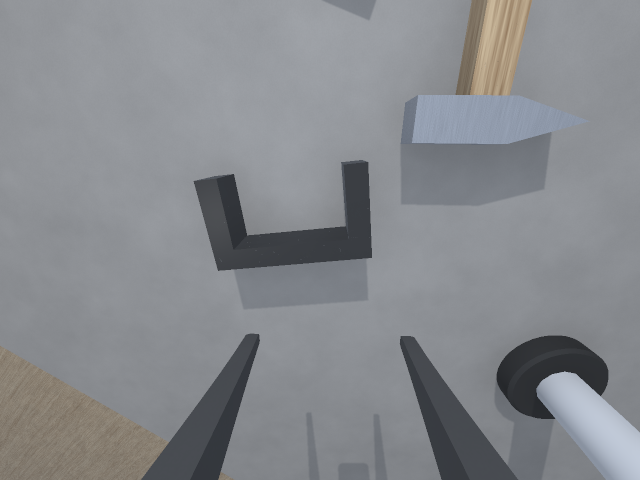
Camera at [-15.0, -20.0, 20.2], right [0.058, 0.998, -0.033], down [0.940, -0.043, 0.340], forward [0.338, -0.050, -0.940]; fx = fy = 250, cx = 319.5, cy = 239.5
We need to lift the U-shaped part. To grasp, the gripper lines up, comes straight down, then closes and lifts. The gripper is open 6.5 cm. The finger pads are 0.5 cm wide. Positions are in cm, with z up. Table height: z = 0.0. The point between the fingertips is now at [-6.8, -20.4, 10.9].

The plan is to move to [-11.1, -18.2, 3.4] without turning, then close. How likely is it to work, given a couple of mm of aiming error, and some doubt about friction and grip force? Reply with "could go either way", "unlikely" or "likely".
could go either way
